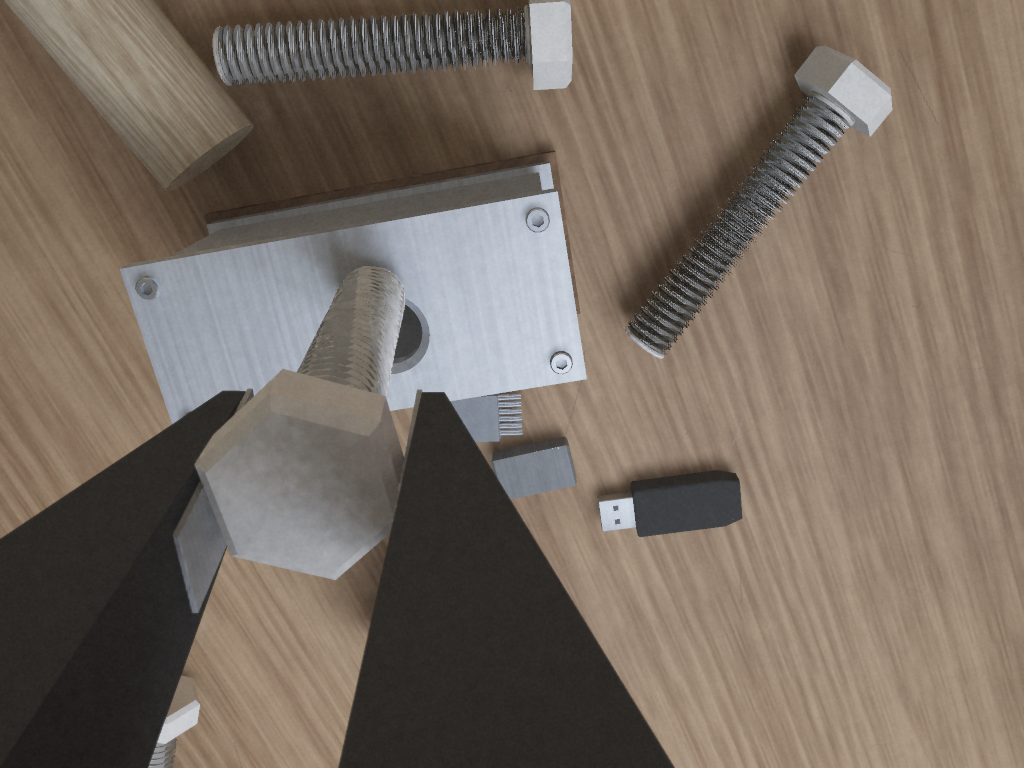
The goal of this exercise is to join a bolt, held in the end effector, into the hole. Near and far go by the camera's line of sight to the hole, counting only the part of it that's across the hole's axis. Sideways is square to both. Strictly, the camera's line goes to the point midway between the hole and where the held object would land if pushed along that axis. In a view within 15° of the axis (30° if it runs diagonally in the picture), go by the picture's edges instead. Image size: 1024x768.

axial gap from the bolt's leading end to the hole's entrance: 2.6 mm
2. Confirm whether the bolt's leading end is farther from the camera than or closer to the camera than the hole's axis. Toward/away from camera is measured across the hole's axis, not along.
closer
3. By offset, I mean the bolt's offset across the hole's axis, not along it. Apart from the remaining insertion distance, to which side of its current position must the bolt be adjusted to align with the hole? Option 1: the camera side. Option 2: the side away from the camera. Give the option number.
2
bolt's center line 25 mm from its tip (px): (361, 329)
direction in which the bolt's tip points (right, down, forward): [-0.05, -0.37, 0.93]
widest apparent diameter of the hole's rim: 68 px
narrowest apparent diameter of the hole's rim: 63 px
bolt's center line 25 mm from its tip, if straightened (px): (353, 327)
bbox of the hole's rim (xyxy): [354, 301, 421, 366]
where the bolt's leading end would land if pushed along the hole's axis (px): (374, 294)
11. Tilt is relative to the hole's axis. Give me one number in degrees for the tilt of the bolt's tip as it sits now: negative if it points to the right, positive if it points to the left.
+3.7°
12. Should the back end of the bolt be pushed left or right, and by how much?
Left, 3.7°
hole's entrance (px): (387, 334)
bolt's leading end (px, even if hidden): (372, 297)
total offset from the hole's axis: 10.2 mm
